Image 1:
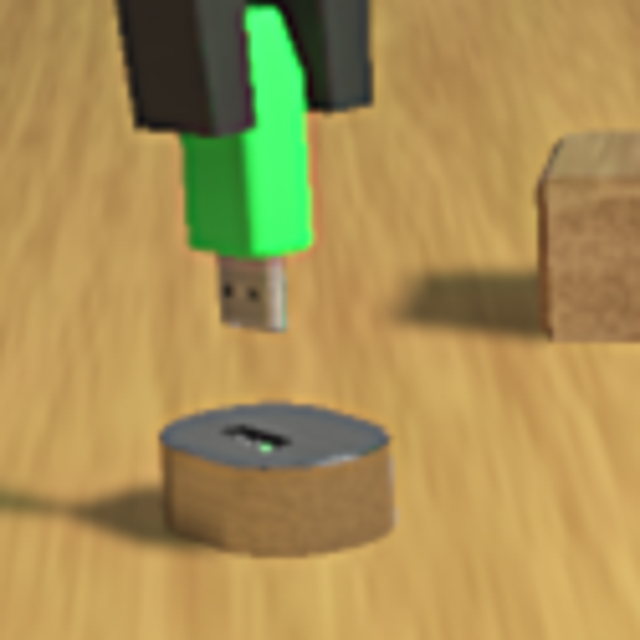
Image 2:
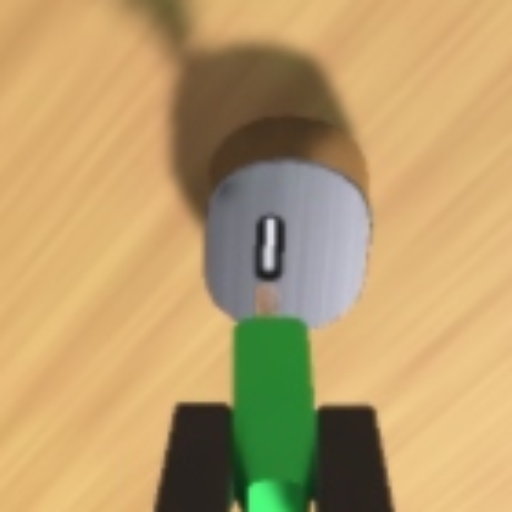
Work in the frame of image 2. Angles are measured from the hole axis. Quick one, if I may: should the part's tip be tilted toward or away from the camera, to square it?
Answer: Toward
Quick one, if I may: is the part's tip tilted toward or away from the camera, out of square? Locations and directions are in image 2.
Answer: Away
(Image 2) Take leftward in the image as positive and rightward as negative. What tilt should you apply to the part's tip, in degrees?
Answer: -2°
